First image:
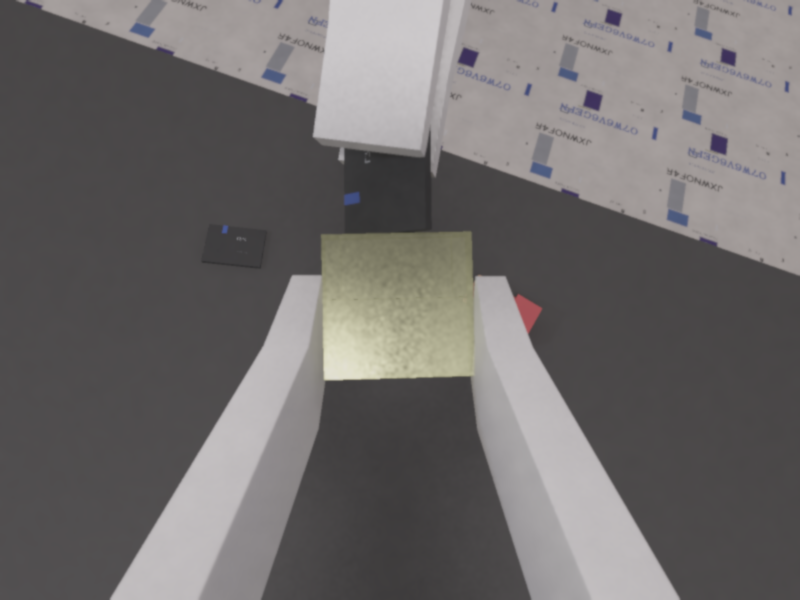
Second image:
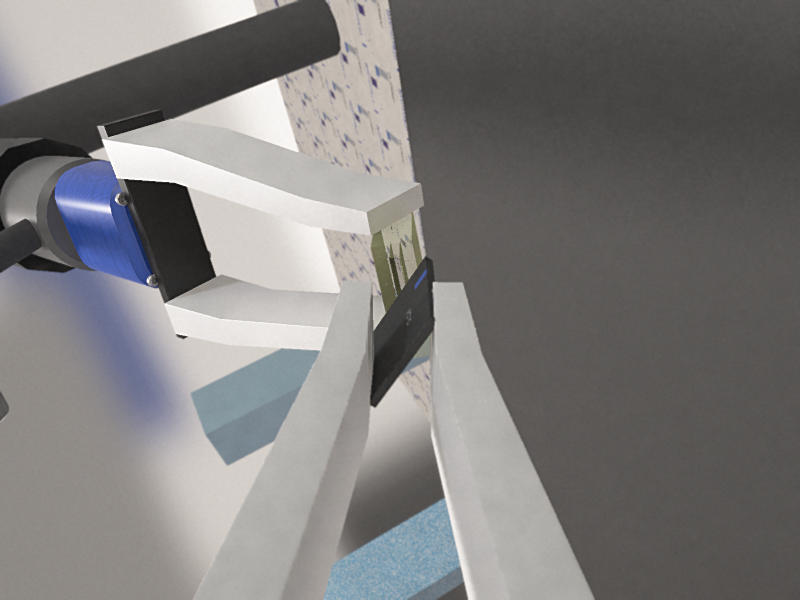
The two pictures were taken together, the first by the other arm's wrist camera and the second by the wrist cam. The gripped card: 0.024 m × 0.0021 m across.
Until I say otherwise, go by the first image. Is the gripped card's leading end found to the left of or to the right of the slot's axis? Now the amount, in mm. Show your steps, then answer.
Leading end at (385, 235), slot at (395, 236)
Gap along the axis ≈ 0.3 mm
Pushed straight in, it lands at (385, 236)
Its miss has a component of 9.9 px to the left
Scale that way ≈ 4.54 px/mm
Offset = 9.9 / 4.54 = 2.2 mm
Answer: Left, 2.2 mm
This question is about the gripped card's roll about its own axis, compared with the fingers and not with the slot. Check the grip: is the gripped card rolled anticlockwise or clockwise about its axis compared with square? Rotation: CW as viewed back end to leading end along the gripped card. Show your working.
Across its leading end, its midline runs from (347, 240) to (428, 229)
Square in the fingers, that would run from (333, 237) to (440, 233)
So it's rolled about 31° clockwise
Answer: Clockwise
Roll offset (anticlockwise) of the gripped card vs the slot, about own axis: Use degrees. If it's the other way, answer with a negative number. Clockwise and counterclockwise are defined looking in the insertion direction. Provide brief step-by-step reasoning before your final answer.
Across its leading end, its midline runs from (347, 240) to (428, 229)
Matched to the slot, that would run from (331, 235) to (440, 234)
So it's rolled about 43° clockwise
Answer: -43
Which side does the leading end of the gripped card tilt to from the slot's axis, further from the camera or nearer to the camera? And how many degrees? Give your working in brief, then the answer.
Leading end at (385, 235)
10 mm back along its center line: (385, 190)
If it were straight, that would be at (384, 189)
The difference has a component of 0.0 px further from the camera
At about 0.93 px/mm, that's 0.0 / 0.93 = 0.0 mm
Its back end leans asin(0.0 / 10) = 0° that way
Answer: 0°
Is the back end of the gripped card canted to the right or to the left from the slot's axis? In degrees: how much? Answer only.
Right, 1°
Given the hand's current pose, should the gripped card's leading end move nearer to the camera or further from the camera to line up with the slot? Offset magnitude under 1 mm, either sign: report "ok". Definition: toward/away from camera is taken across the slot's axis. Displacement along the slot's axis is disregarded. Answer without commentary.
ok
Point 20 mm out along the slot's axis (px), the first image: (393, 145)
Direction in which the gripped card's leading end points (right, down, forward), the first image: [0.01, 1.00, -0.02]
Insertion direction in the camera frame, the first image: [0.02, 1.00, -0.02]
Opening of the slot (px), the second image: (403, 303)
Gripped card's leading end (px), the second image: (402, 296)
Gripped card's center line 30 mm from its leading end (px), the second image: (401, 359)
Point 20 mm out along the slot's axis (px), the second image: (403, 342)
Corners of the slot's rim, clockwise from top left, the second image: (389, 259), (399, 257), (417, 344), (408, 346)
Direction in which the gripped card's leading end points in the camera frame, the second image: [0.01, -0.45, 0.89]
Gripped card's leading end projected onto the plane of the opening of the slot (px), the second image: (402, 295)
